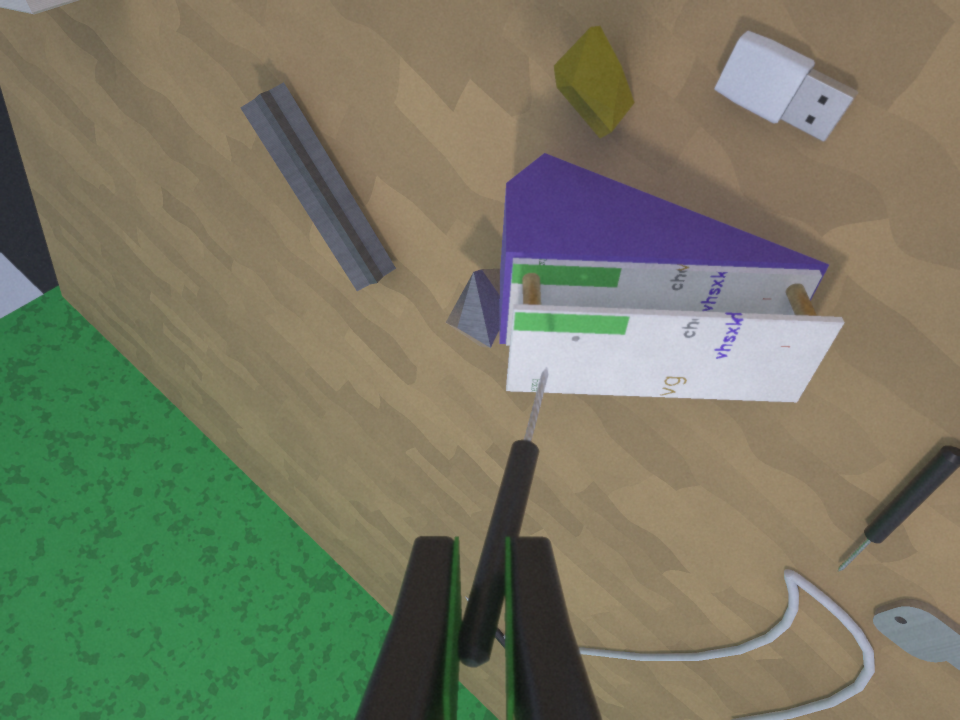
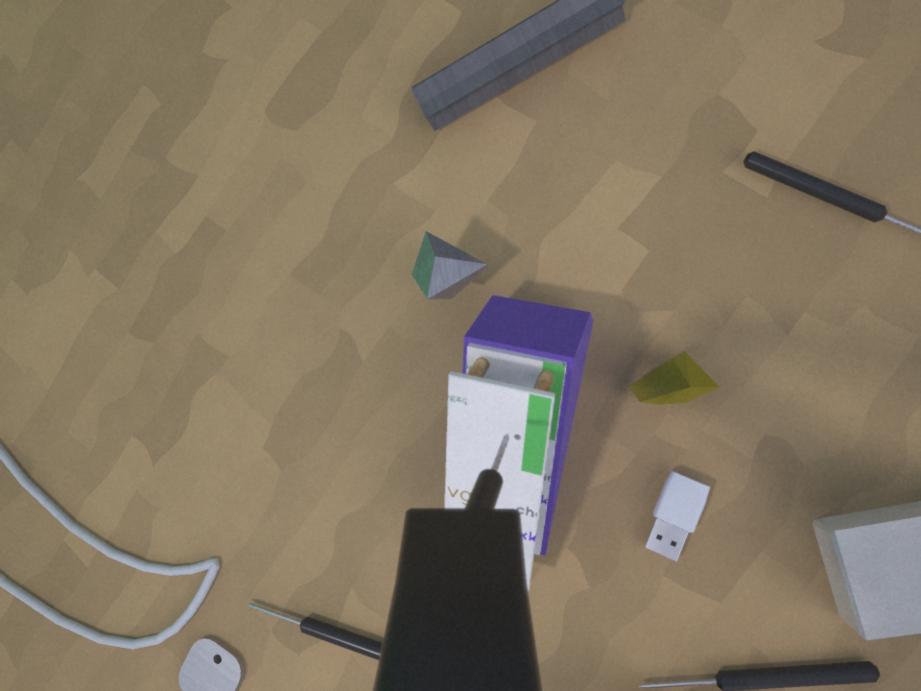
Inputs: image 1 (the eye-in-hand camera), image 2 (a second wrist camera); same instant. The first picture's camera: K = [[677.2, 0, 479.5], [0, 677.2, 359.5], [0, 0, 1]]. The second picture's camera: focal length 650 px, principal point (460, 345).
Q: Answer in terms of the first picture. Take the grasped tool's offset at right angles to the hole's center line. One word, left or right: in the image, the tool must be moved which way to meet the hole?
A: right
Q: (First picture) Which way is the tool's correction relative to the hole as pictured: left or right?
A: Right
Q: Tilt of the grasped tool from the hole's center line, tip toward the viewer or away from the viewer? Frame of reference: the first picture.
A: Away
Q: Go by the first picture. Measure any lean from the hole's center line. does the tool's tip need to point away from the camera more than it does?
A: no
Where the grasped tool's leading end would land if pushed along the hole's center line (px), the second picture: (516, 415)
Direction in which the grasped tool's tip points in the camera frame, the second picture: [0.22, -0.28, 0.93]
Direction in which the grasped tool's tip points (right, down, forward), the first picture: [0.24, -0.65, 0.72]
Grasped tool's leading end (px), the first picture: (546, 367)
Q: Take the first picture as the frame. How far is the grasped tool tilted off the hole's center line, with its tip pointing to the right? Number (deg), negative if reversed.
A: 12
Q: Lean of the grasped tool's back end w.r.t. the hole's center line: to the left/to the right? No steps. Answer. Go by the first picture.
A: Left
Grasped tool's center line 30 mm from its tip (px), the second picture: (489, 483)
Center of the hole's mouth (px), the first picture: (575, 338)
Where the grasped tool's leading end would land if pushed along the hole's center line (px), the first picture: (545, 340)
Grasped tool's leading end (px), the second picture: (507, 433)
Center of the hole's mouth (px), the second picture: (517, 437)
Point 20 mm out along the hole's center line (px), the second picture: (500, 478)
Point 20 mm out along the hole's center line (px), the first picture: (581, 396)
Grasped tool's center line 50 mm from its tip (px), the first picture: (505, 526)
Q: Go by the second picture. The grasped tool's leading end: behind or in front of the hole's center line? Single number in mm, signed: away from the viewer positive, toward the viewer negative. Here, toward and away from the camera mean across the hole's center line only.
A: -8
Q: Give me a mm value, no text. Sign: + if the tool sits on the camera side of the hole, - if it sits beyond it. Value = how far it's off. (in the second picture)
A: 8
